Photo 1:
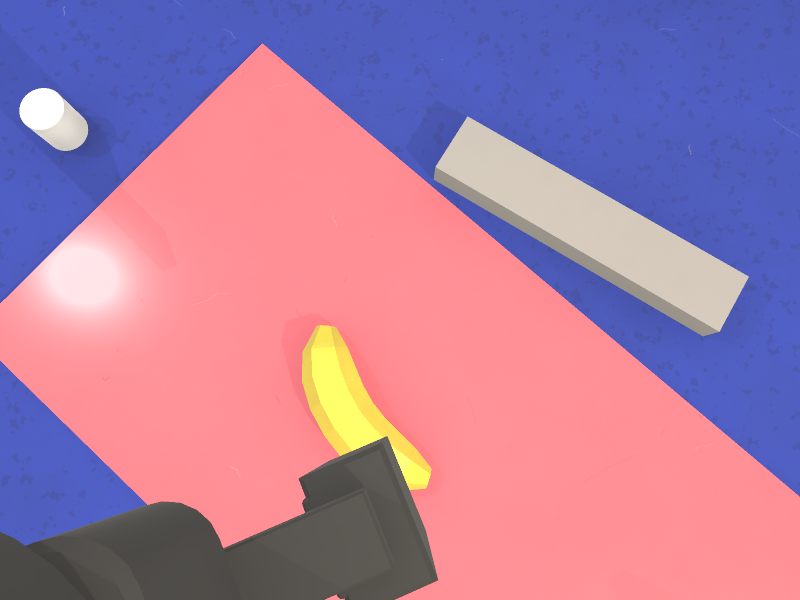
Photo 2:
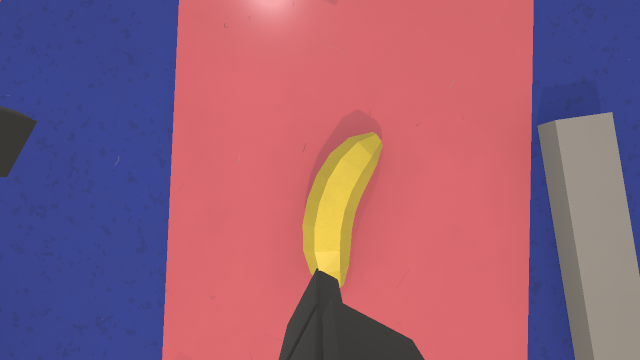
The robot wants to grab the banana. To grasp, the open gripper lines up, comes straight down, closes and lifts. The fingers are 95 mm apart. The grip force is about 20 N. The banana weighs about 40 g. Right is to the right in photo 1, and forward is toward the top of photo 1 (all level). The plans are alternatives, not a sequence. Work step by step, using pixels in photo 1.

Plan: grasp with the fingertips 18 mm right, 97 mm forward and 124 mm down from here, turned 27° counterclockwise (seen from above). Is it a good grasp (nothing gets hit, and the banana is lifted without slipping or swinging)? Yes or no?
Open fingertips: (261, 383) and (380, 248)
Their height above the table: 8 mm
Way in: clear.
The fingers overlap it by 11 mm from their tips.
They only catch its edge, so the first finger pushes it aside.
Answer: No

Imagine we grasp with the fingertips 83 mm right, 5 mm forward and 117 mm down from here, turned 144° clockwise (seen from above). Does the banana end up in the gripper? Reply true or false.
Open fingertips: (397, 583) and (495, 414)
Their height above the table: 14 mm
Way in: clear.
Between the pads: nothing. They close 8 mm to the side of it.
Answer: false

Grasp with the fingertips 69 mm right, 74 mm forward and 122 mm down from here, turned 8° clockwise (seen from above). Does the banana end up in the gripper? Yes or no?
Open fingertips: (329, 380) and (505, 335)
Their height above the table: 9 mm
Way in: a finger hits the banana at (330, 397).
Answer: No
